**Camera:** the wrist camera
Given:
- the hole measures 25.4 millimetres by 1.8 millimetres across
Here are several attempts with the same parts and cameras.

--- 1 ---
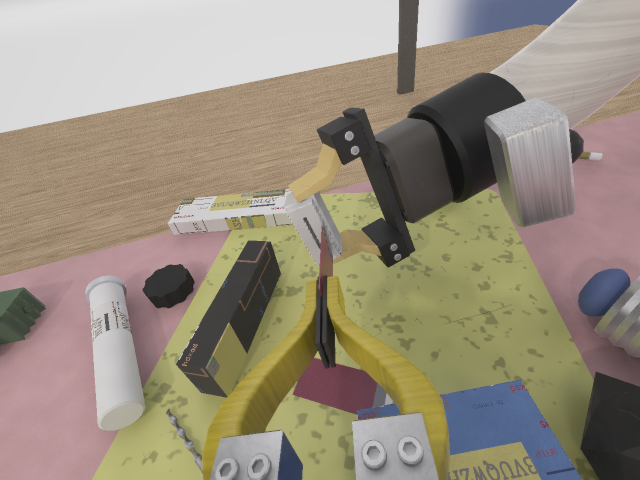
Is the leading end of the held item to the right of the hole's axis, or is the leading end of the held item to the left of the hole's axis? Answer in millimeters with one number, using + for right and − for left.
7
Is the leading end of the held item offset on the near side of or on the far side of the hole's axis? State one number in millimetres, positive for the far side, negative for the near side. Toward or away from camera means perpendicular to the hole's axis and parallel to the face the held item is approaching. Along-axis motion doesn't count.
-1
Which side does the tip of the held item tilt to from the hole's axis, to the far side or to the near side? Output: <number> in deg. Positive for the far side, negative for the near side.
-2
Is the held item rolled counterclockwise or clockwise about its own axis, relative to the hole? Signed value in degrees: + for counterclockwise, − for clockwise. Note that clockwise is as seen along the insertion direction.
-11
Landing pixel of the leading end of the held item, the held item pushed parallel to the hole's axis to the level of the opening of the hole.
(327, 235)
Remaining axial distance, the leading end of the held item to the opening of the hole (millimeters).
0 mm

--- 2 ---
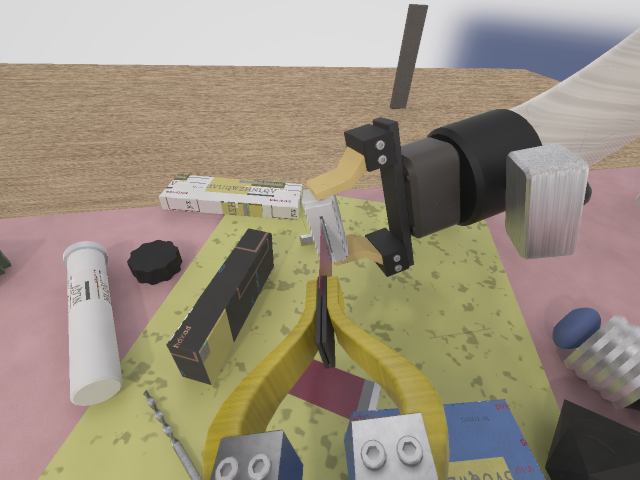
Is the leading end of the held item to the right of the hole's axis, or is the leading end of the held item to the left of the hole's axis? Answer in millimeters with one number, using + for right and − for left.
0
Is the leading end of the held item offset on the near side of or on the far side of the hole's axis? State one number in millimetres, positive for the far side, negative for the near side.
0
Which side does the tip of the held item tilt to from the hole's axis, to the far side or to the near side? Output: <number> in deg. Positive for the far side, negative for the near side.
0
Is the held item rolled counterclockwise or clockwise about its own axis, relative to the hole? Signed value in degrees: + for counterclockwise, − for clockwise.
0
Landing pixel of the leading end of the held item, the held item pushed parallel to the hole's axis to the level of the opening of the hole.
(326, 235)
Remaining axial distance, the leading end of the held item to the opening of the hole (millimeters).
2 mm
